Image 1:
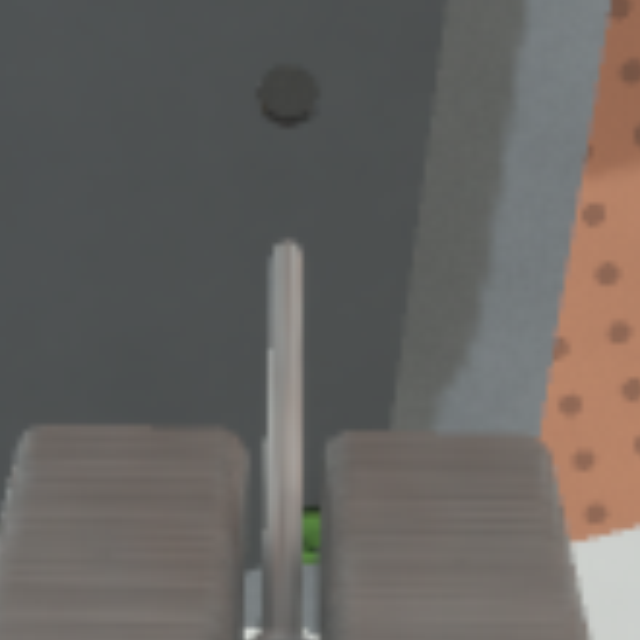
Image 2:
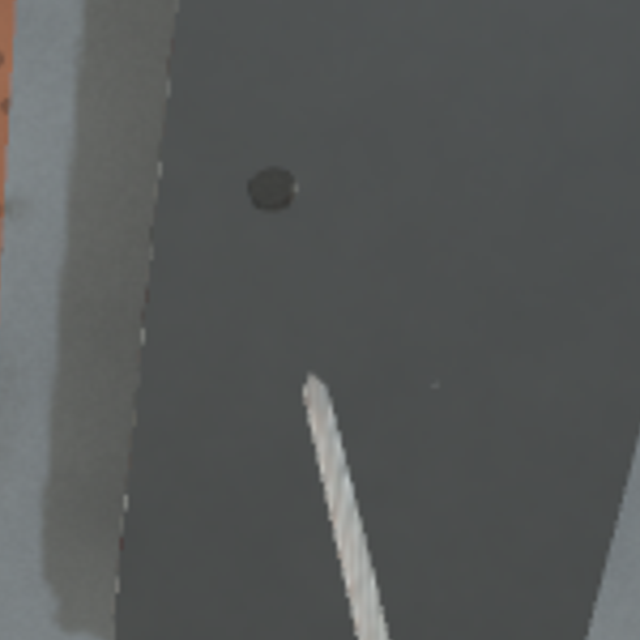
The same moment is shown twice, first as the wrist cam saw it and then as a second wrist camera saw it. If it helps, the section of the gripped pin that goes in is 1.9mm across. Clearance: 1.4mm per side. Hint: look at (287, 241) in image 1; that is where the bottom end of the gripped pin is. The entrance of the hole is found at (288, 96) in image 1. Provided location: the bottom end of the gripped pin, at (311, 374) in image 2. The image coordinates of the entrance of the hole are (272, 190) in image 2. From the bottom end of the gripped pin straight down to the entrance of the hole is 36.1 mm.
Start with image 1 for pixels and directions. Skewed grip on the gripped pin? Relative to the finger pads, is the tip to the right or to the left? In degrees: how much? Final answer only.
0°
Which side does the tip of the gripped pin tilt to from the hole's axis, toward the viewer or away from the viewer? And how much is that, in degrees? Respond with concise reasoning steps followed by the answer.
If it were straight, the gripped pin would be seen about 20° from end-on
It's seen about 20° from end-on
Its back end leans 20 - 20 = 0°
So: 0°
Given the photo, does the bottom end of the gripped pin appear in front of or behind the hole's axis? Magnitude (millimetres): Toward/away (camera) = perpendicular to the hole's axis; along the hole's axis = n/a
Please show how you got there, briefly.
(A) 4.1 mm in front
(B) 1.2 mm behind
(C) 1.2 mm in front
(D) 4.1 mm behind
Image 1: tip at (287, 241), hole at (288, 96)
Image 2: tip at (311, 374), hole at (272, 190)
Let g be the gap along the axis, d the offset away from image 1's camera, and s the offset to the right in image 1
s ≈ 0.1 mm
In image 1 it looks 9.3 mm out along the axis: 0.29 g + 0.96 d = 9.3
In image 2 it looks 15.5 mm out along the axis: 0.4 g - 0.88 d - 0.24 s = 15.5
Solving: g = 36.1 mm, d = -1.2 mm
So: C
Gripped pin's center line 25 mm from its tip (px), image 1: (284, 394)
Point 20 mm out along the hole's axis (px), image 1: (286, 178)
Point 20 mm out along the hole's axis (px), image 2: (293, 276)
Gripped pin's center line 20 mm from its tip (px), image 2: (342, 507)
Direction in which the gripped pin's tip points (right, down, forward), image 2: [0.00, -0.47, 0.88]
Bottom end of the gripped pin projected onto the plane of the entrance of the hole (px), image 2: (270, 201)
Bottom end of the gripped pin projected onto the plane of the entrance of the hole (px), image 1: (290, 81)
